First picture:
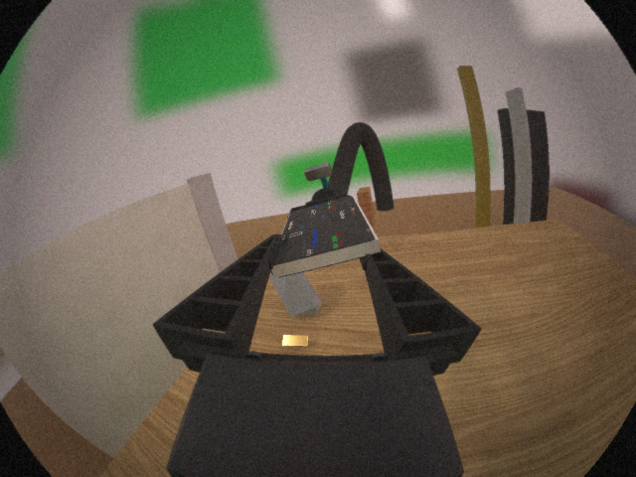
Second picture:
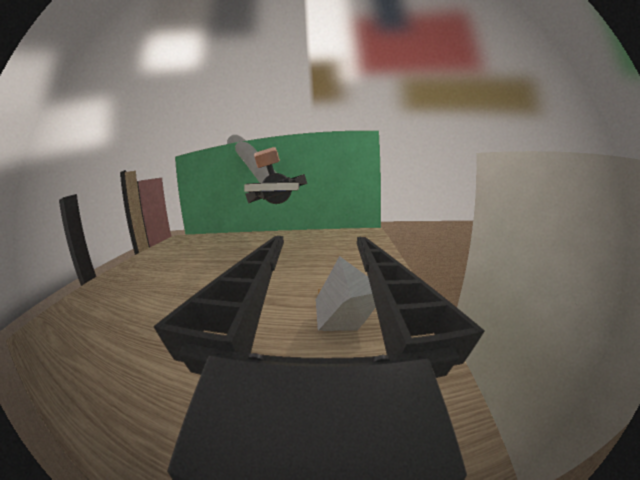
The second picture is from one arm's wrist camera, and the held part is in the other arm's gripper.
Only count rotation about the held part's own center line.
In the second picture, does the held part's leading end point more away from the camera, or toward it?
Toward

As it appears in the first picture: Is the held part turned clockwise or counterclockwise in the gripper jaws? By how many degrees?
Counterclockwise, 17°

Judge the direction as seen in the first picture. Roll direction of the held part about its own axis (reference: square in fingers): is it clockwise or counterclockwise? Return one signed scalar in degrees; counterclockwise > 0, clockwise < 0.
17

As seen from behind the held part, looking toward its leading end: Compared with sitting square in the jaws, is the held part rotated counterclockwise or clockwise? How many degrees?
Counterclockwise, 17°

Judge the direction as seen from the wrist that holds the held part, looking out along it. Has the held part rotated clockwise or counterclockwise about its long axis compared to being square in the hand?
Counterclockwise
